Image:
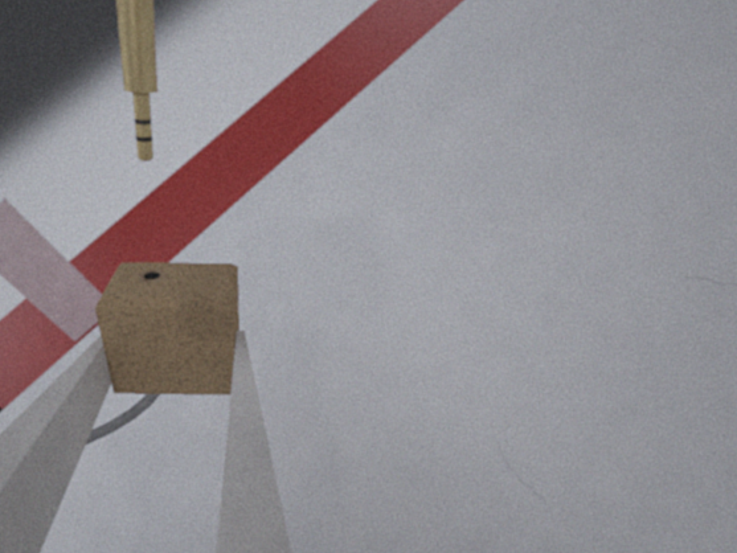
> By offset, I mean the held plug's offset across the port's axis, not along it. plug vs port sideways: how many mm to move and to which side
2.0 mm, left
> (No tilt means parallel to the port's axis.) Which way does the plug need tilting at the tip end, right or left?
Right
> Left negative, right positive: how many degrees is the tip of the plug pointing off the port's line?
-3°
